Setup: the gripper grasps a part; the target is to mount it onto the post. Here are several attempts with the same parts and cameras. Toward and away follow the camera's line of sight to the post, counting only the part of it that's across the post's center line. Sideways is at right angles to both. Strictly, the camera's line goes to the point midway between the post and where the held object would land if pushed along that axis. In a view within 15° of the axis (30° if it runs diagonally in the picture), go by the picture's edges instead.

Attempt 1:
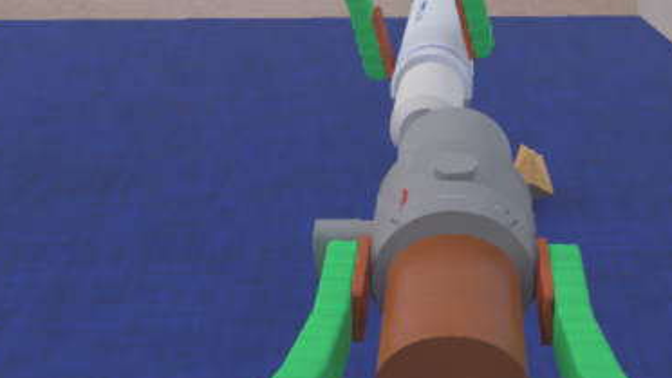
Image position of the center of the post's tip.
(425, 132)

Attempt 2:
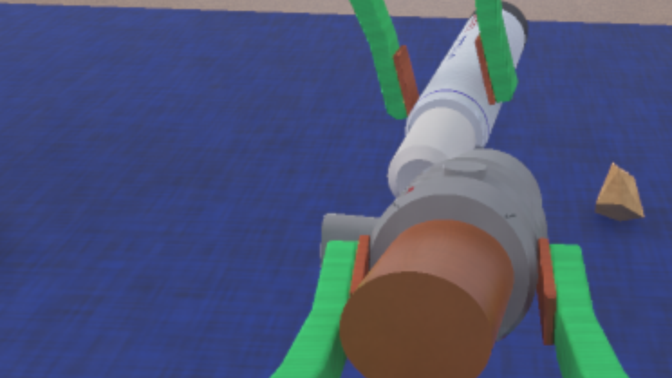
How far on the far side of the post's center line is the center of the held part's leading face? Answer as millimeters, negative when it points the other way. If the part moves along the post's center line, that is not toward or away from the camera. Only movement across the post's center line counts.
-5
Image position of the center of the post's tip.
(420, 183)

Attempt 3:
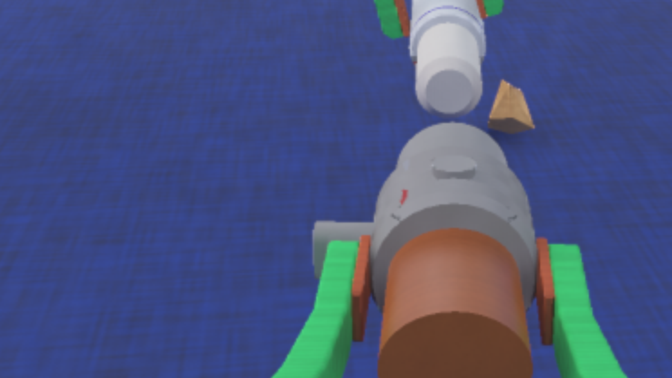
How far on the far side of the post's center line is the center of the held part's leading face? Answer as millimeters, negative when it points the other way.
4
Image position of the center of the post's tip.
(449, 91)

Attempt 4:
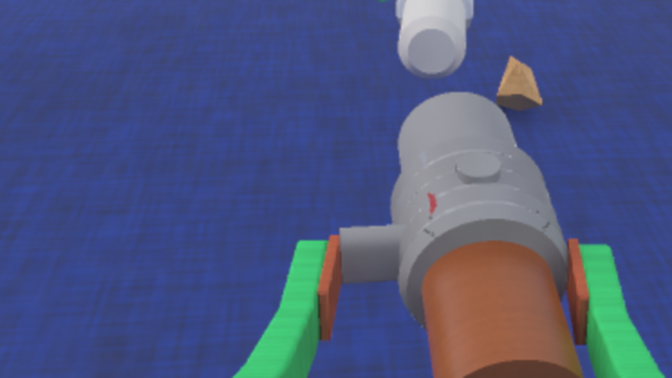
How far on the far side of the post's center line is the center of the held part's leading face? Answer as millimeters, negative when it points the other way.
6
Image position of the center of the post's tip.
(431, 51)

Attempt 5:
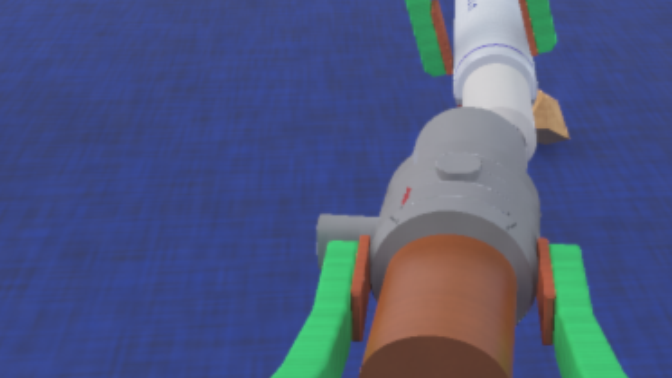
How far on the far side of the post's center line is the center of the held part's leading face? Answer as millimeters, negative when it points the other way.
-1
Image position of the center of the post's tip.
(499, 145)

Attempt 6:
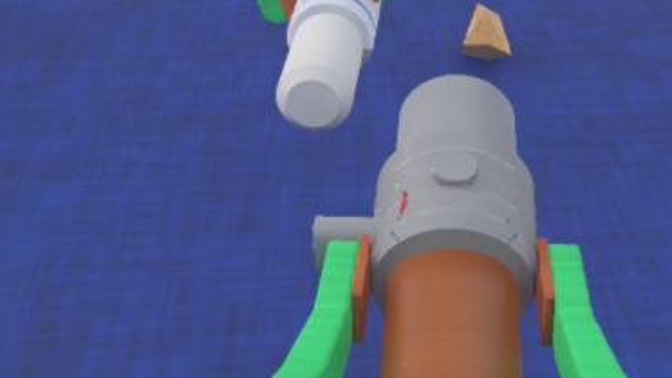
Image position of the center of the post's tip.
(312, 103)
